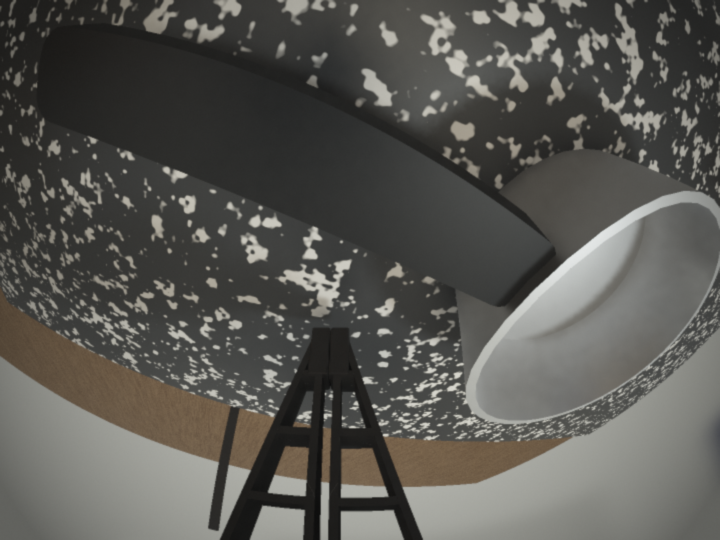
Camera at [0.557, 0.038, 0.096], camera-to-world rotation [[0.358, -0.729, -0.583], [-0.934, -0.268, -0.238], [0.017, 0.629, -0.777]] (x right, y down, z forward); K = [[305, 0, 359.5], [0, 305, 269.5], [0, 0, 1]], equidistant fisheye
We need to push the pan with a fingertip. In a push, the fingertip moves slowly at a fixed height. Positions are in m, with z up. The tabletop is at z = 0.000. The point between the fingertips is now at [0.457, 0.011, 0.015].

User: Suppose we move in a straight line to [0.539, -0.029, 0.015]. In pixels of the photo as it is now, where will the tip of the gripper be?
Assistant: [525, 206]

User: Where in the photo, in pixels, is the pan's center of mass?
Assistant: [572, 281]

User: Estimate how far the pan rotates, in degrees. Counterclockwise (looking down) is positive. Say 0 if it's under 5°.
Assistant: -28
